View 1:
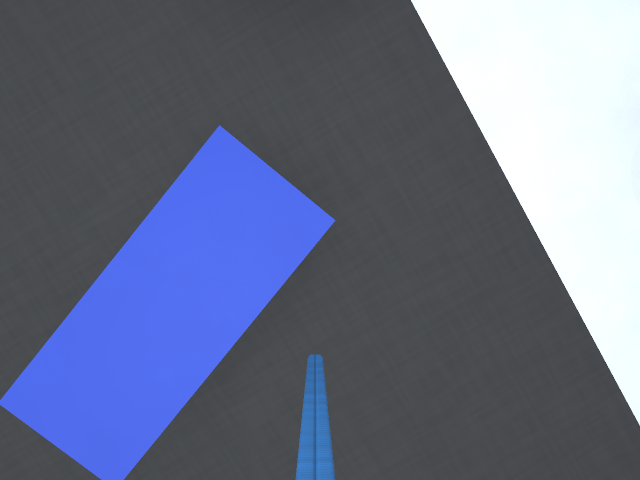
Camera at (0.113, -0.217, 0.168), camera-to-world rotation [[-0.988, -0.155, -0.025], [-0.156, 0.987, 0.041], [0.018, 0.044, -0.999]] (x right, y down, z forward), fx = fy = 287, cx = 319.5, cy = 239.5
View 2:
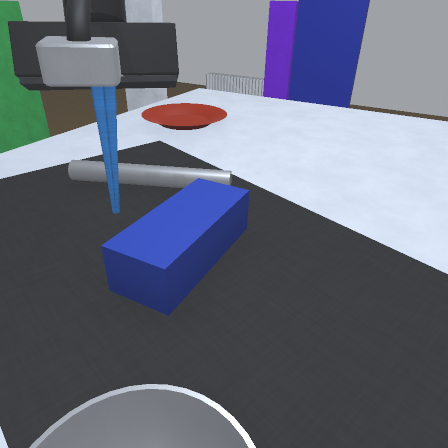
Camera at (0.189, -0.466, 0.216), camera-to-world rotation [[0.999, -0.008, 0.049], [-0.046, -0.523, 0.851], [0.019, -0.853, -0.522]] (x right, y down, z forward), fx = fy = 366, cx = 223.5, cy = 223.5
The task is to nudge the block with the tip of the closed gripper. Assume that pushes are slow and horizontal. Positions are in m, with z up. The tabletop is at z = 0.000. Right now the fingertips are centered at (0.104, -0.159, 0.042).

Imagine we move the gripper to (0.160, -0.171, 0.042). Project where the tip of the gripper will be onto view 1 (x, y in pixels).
(193, 314)

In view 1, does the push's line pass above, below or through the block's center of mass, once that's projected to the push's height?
Through it

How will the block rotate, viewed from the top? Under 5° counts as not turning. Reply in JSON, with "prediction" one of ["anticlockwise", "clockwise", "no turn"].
{"prediction": "no turn"}

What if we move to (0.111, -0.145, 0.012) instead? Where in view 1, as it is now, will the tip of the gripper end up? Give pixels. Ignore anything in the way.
(298, 356)

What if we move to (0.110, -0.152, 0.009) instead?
(302, 342)
